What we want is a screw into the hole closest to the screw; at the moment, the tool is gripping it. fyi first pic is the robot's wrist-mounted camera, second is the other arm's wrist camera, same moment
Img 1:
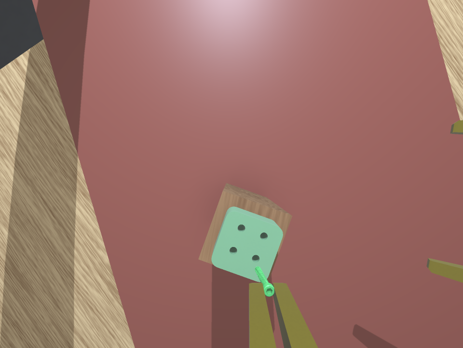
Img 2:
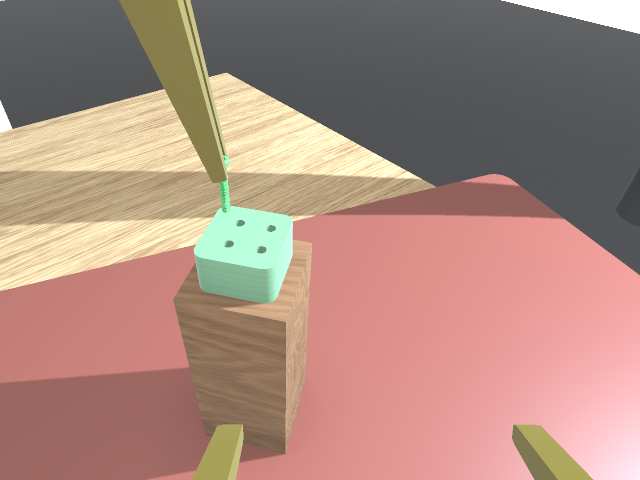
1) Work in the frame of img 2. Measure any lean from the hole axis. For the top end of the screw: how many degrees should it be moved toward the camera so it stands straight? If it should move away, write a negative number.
-5°

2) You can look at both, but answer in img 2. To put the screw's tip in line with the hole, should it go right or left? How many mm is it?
0 mm

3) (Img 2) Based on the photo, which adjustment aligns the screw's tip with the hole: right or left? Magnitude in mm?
0 mm
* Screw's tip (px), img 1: x=257, y=269
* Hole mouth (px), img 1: x=255, y=258
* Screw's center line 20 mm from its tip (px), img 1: x=267, y=287
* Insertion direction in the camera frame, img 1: [0.00, -0.01, 1.00]
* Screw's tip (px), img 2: x=226, y=210
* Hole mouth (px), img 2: x=228, y=243
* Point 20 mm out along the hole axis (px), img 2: x=224, y=202
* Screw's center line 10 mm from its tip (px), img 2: x=224, y=189
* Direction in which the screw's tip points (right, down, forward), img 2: [-0.07, 0.70, 0.71]
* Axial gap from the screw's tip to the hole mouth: 16 mm
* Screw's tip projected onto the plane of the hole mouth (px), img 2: x=229, y=242
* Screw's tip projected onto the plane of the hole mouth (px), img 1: x=254, y=257
